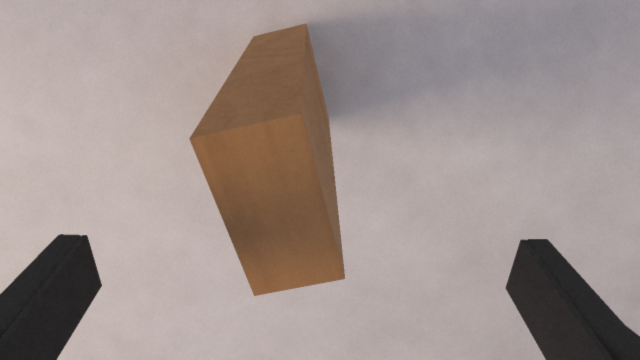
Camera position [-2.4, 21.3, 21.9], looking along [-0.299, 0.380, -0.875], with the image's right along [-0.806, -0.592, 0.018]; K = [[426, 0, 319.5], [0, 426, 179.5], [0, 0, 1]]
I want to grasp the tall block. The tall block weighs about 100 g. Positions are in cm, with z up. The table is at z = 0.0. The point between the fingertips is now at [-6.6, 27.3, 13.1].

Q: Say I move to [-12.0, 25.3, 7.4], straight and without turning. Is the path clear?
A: No

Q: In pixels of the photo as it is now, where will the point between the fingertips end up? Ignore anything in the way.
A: [448, 198]

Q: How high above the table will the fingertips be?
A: 7.4 cm

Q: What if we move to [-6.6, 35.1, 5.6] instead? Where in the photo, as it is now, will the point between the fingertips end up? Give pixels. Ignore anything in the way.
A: [215, 263]

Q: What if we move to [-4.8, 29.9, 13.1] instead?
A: [201, 292]
